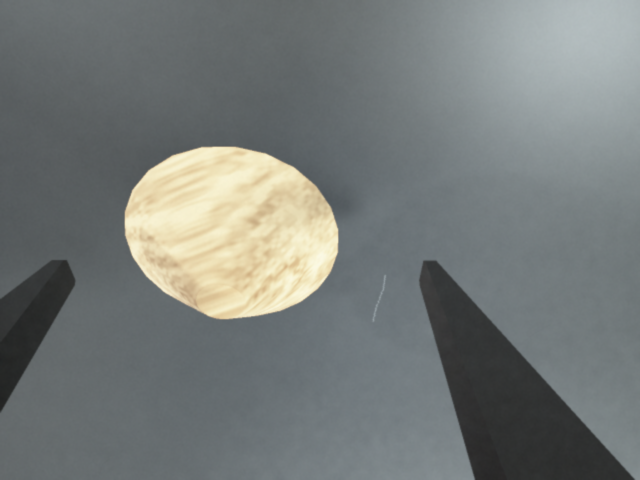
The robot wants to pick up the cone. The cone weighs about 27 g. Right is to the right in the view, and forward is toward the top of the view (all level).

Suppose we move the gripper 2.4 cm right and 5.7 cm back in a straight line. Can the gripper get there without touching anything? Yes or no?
Yes
